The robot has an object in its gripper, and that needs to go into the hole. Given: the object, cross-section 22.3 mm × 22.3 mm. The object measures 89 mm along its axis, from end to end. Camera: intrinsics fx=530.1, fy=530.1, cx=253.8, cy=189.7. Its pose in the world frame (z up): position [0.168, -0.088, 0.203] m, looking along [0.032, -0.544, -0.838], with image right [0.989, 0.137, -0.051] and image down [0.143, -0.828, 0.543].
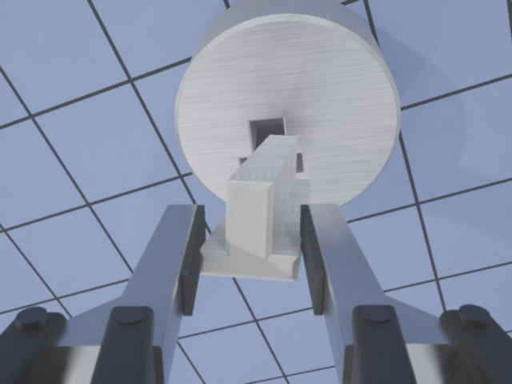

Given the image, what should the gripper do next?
Swing the object's back end 5.3 deg to the right and 20.2 deg away from the viewer, pivoting on its tip. Twist it 6.9 deg anticlockwise, as seen from its back end. Move the object 5.4 mm to the left and 1.1 mm away from the viewer. Then push it straight in.
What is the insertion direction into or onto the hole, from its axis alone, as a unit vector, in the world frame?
[0.00, 0.00, -1.00]
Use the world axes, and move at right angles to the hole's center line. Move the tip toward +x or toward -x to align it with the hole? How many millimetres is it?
5.2 mm -x
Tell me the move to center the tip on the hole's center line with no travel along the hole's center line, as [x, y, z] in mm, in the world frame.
[-5.2, -1.8, 0.0]
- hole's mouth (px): (269, 149)
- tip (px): (282, 164)
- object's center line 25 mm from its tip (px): (276, 176)
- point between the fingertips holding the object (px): (252, 222)
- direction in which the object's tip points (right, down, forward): [0.14, -0.22, 0.97]
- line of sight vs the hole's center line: 28.5 deg
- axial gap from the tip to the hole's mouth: 13.9 mm
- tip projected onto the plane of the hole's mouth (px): (283, 147)
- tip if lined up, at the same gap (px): (268, 166)
